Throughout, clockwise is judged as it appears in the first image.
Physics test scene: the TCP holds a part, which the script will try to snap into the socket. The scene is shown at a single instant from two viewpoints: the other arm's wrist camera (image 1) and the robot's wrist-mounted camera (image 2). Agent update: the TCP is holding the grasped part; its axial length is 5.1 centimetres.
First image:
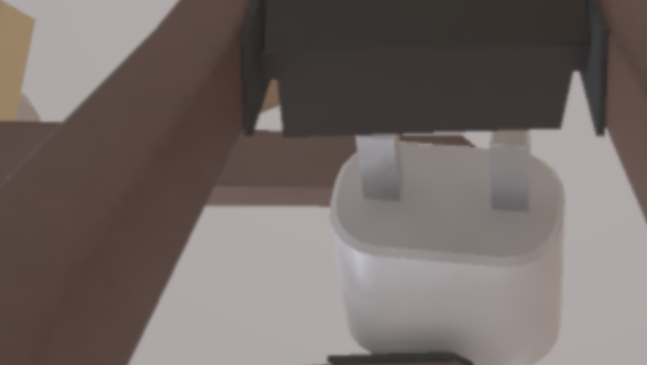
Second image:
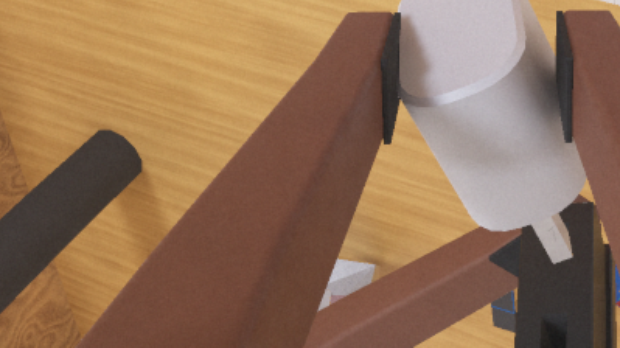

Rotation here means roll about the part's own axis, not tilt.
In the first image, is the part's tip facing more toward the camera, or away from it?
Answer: Toward
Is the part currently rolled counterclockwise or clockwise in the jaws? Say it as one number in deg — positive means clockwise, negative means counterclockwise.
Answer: 4
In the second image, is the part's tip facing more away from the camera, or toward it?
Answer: Away
